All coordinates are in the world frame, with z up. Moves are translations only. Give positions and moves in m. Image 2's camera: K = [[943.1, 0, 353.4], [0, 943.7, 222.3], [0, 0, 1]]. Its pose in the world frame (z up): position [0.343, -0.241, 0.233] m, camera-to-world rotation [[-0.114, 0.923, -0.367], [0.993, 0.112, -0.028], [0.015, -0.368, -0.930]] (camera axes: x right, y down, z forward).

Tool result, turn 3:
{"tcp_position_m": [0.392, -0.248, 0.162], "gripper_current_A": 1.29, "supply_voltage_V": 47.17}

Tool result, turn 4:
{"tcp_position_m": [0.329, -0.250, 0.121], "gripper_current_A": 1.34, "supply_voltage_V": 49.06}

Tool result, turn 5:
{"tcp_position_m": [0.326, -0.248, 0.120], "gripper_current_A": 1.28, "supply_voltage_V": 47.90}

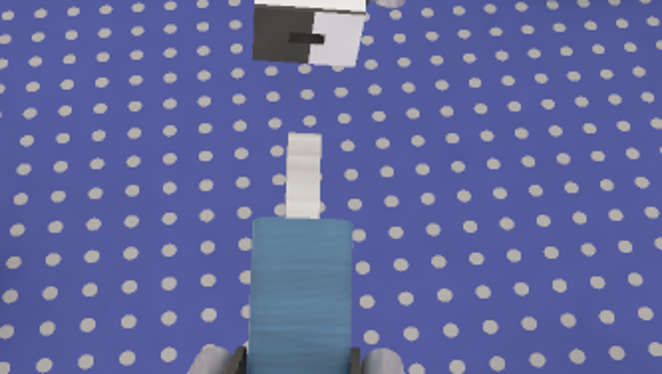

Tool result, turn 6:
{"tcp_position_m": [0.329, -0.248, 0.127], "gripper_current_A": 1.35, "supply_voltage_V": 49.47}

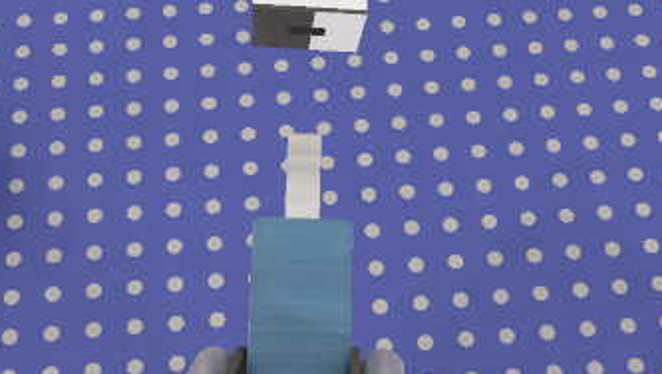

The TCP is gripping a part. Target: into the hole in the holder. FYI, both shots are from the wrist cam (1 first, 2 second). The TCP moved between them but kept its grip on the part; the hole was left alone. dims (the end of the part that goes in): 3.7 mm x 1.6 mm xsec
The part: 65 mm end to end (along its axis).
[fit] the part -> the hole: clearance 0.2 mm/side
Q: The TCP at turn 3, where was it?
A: [0.392, -0.248, 0.162]
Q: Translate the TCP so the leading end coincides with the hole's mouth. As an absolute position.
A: [0.318, -0.249, 0.131]
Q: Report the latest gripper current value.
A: 1.35 A
